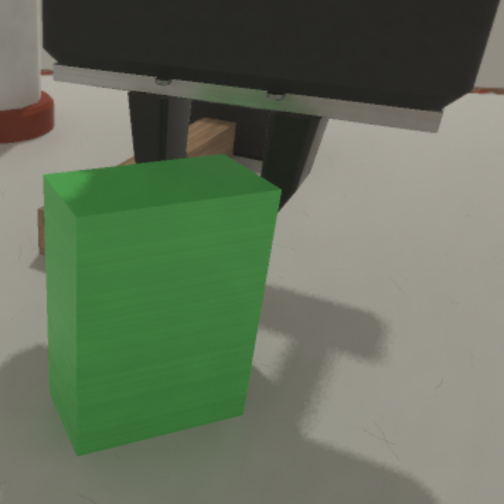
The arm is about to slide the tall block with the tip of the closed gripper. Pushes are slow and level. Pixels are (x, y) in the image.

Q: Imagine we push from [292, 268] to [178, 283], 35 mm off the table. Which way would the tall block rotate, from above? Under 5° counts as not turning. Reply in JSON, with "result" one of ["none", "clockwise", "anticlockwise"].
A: {"result": "anticlockwise"}

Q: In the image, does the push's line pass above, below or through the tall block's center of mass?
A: Above it

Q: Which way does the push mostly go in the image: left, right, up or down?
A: left
